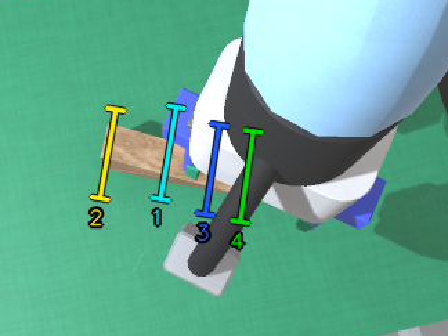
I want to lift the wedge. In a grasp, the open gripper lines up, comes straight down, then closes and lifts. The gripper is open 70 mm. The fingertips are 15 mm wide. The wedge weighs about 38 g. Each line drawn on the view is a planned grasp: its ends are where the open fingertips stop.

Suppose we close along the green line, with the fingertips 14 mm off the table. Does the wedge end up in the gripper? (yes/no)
no
